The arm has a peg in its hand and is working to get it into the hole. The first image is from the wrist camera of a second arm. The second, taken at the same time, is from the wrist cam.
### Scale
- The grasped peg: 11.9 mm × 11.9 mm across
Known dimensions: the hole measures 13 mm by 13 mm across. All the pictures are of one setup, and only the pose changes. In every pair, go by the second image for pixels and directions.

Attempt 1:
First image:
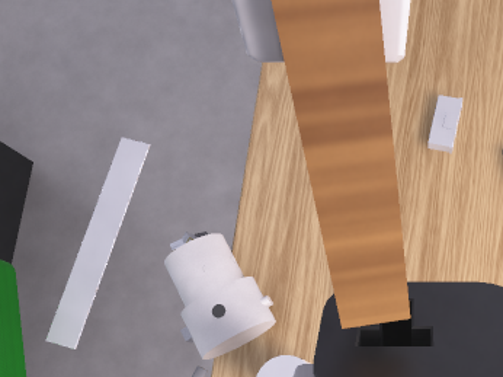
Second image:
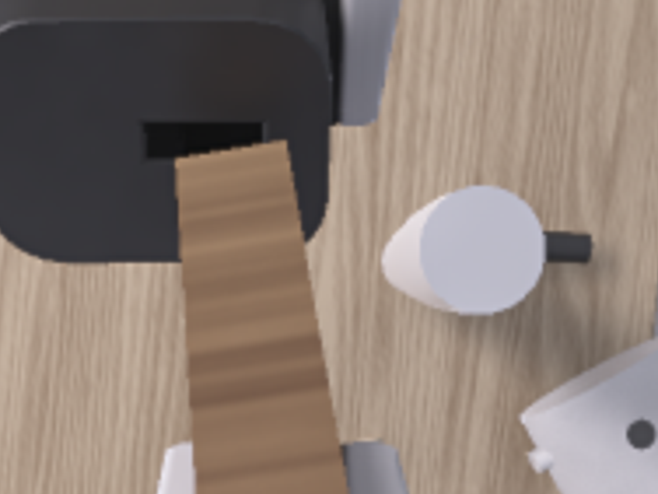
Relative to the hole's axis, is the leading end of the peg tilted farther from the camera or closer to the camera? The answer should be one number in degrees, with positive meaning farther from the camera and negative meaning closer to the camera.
0
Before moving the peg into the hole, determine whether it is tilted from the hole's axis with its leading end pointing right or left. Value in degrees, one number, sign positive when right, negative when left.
-4
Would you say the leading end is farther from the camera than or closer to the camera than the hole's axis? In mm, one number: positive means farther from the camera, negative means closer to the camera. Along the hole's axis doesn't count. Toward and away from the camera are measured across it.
-0.8

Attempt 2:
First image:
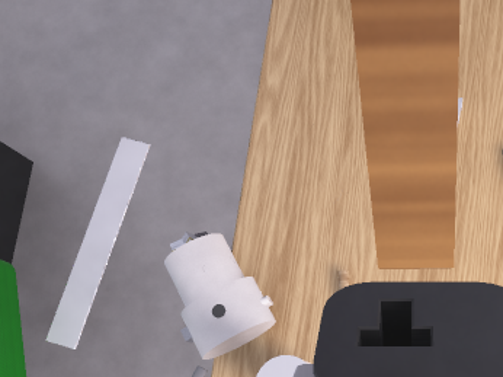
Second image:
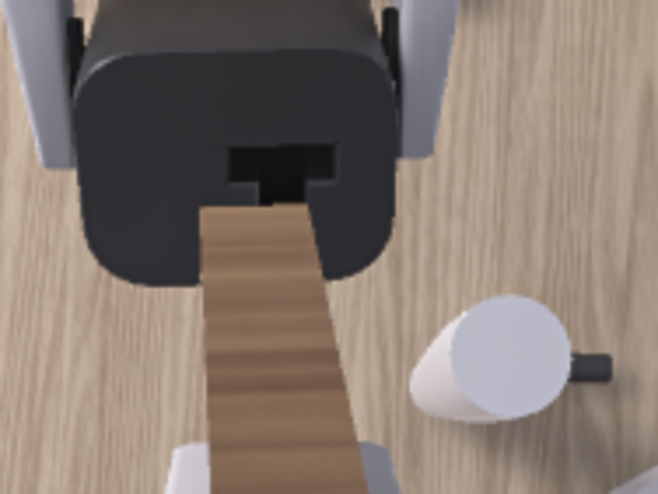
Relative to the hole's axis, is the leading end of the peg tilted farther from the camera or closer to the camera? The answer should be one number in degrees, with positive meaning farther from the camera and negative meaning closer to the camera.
3
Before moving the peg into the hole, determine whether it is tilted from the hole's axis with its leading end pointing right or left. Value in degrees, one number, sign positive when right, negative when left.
-2
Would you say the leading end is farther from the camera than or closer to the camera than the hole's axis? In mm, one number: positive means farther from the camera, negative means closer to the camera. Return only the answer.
-1.3

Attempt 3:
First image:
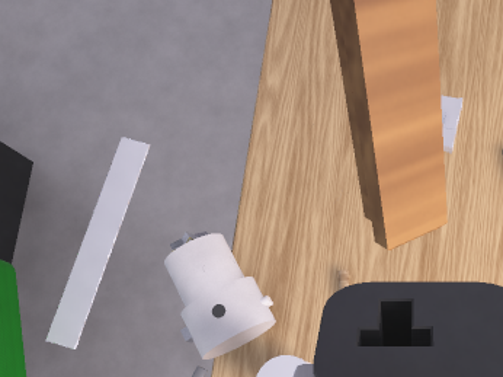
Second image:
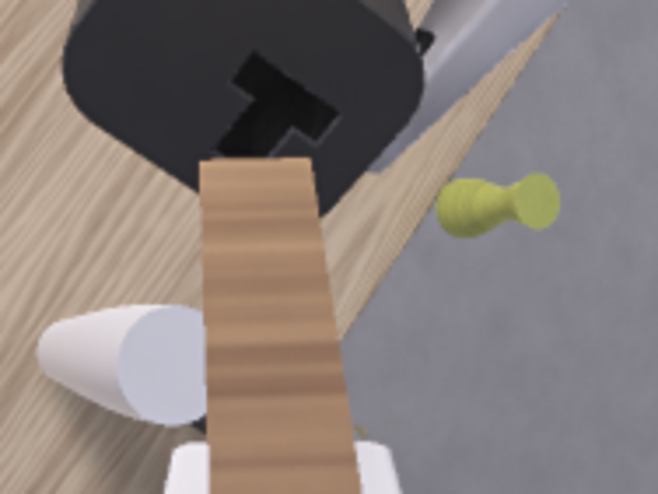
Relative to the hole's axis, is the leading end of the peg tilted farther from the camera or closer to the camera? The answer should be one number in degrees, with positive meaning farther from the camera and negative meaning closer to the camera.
-5
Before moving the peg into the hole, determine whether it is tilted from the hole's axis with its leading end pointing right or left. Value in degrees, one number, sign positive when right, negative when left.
-2
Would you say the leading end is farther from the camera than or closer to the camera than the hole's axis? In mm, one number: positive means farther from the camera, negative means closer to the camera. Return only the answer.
0.7

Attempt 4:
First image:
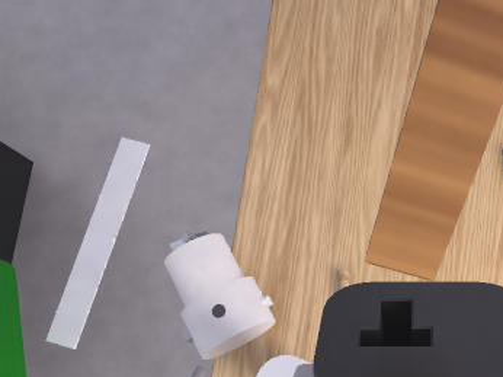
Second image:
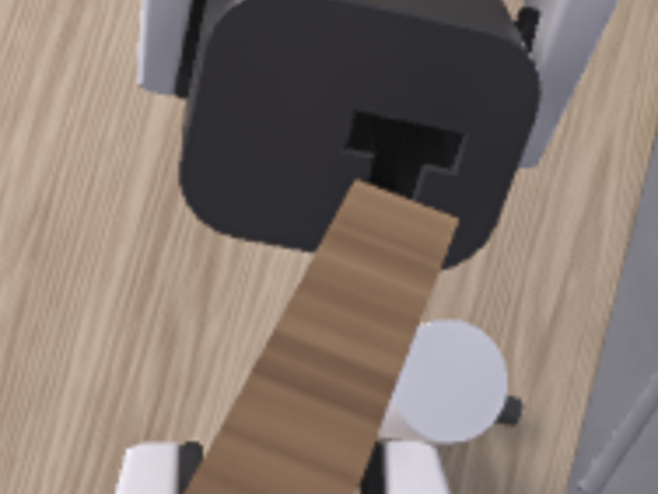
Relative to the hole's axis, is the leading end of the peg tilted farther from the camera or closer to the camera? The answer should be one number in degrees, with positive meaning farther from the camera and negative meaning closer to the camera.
4
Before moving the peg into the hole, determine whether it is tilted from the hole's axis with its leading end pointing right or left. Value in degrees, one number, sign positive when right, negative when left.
17
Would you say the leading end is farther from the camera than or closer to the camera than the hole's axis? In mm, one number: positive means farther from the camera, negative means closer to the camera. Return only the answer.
1.5

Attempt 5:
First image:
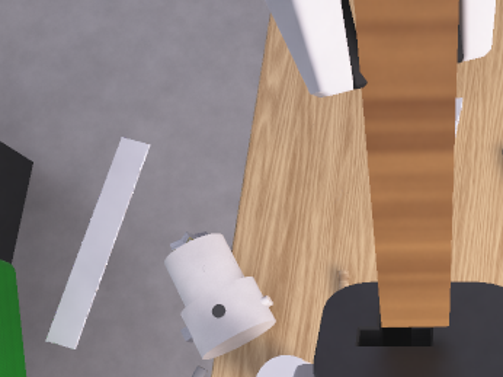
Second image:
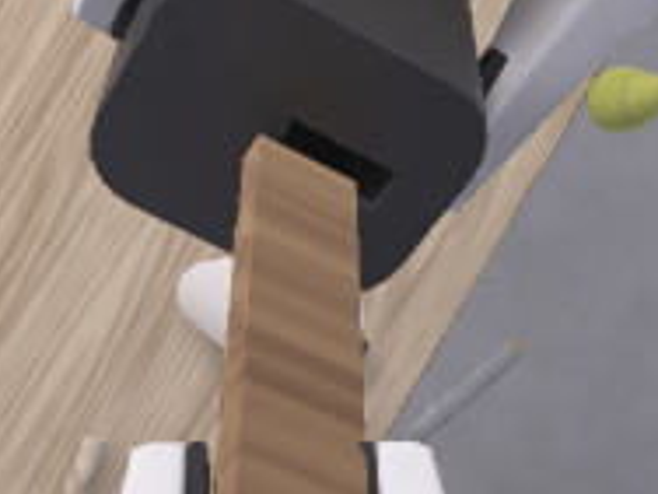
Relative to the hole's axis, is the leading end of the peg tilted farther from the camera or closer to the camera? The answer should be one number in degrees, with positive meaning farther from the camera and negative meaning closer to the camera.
0
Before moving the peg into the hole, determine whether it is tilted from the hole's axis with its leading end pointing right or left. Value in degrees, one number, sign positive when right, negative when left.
-2
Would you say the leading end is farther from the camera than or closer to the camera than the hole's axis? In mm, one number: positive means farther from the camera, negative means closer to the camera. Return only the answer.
-0.9
